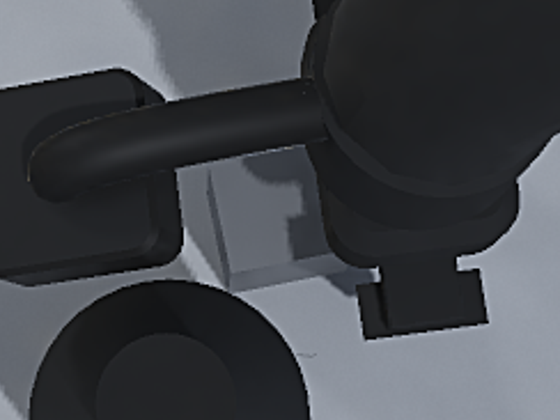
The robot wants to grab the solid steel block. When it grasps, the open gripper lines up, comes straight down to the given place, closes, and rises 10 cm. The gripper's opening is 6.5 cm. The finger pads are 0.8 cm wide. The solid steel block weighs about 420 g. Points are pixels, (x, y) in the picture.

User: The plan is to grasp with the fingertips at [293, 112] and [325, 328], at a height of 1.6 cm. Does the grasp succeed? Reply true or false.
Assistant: true
